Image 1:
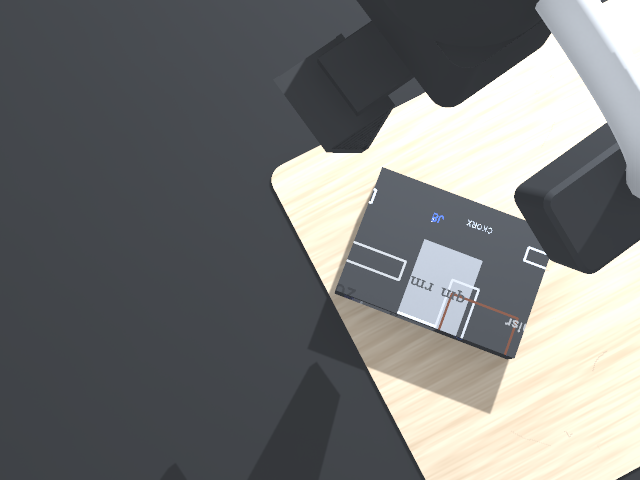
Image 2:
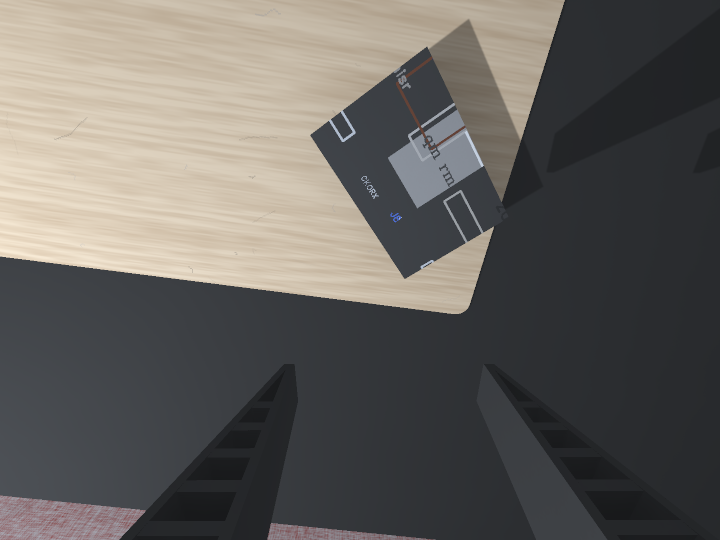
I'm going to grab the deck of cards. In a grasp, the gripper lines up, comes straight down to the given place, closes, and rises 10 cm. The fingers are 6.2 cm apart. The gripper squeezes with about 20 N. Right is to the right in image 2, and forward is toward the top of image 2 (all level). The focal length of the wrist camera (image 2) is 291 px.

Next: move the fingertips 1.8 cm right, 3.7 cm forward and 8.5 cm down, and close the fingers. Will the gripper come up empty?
Yes

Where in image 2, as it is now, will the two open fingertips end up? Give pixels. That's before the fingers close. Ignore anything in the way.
(354, 222) and (463, 222)

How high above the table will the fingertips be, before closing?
0.9 cm
